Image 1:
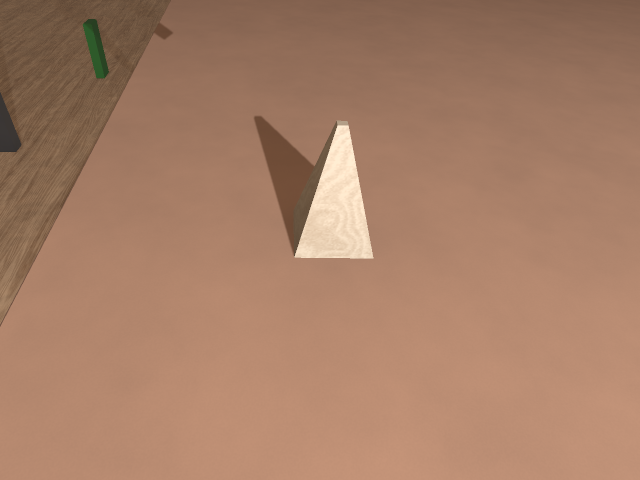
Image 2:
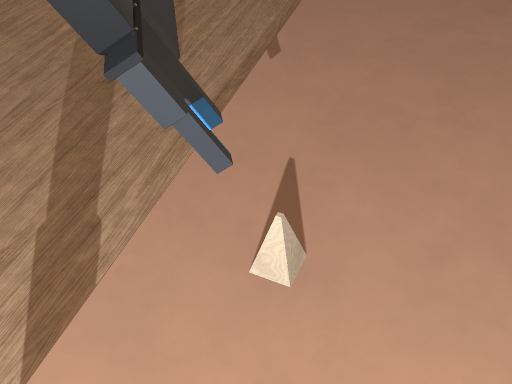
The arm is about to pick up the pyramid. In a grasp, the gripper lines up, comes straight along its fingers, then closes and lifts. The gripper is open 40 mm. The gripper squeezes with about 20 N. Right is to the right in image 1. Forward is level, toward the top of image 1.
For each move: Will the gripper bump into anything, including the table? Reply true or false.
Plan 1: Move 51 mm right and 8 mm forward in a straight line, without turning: false
